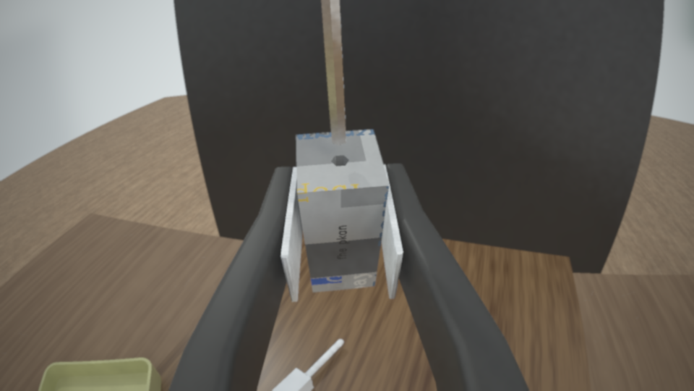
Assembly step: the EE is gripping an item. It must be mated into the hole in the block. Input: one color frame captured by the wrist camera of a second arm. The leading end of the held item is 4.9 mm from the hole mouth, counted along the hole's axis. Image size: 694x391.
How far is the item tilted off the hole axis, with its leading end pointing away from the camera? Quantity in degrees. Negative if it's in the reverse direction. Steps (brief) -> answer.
If it were straight, the item would be seen about 52° from end-on
It's seen about 53° from end-on
Its rear end leans 53 - 52 = 1° away from the camera, so its leading end points toward the camera
Answer: -1

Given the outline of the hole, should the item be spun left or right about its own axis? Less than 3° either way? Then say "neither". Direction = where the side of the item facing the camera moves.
left

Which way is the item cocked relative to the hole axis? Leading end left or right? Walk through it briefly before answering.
Leading end at (339, 141)
30 mm back along its center line: (331, 22)
If it were straight, that would be at (338, 23)
The difference has a component of 6.3 px left
At about 5.08 px/mm, that's 6.3 / 5.08 = 1.2 mm
Its rear end leans asin(1.2 / 30) = 2° that way, so its leading end points right
Answer: right
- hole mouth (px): (340, 160)
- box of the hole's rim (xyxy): [331, 155, 348, 166]
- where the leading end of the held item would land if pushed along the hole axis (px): (339, 156)
